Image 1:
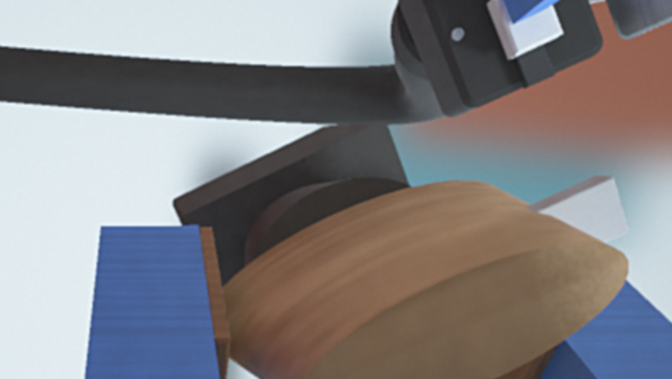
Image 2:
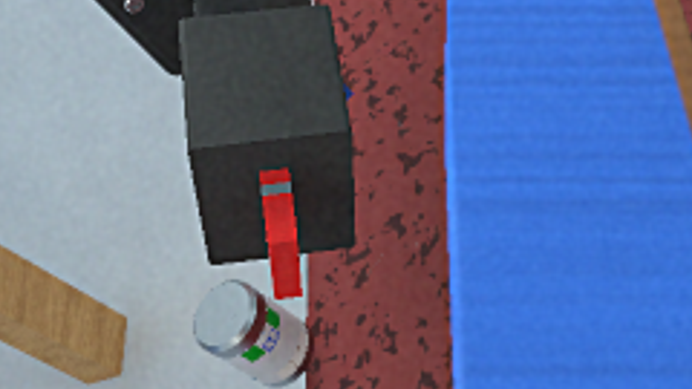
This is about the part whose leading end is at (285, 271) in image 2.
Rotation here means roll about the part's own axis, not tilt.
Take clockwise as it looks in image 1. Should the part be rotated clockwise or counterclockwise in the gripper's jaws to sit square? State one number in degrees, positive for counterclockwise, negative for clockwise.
-25.5
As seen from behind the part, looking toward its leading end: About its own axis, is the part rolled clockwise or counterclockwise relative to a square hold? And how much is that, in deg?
25.5° counterclockwise
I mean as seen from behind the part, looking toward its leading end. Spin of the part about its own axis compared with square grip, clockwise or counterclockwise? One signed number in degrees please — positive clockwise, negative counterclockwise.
-25.5
